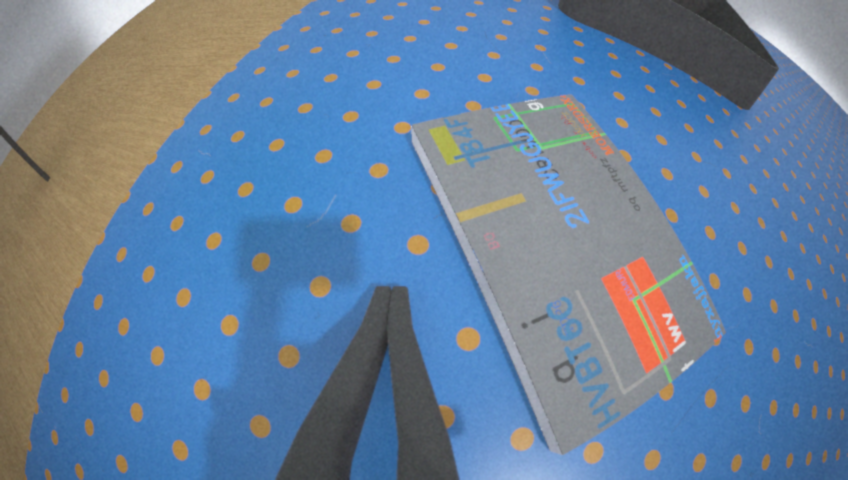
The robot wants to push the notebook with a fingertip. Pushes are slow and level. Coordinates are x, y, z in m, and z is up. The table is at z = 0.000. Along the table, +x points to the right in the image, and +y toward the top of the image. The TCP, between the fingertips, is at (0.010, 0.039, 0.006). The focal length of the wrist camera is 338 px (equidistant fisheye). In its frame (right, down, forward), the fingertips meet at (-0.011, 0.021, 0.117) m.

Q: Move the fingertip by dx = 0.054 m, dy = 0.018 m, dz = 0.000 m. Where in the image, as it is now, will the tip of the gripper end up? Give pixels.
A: (534, 252)

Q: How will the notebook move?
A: It slides along with almost no turn.
